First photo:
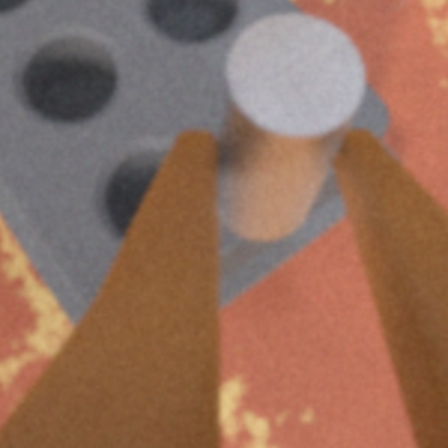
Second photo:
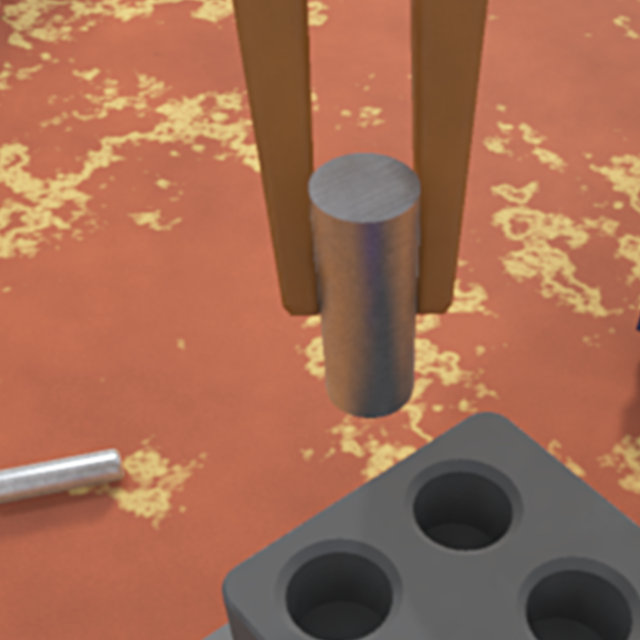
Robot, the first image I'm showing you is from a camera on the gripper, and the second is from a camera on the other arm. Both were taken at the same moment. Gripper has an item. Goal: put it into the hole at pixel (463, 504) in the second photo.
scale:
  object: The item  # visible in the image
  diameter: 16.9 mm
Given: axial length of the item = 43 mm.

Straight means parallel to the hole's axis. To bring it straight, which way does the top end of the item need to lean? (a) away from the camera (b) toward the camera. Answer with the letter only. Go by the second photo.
a

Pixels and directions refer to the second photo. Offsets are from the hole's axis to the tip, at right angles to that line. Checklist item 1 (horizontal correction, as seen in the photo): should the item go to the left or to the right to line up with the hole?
Right

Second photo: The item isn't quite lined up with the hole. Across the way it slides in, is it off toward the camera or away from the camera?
away

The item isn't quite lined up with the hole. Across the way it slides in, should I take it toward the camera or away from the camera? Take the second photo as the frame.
toward

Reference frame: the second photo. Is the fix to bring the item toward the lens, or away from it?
Toward the lens, 5.8 mm.
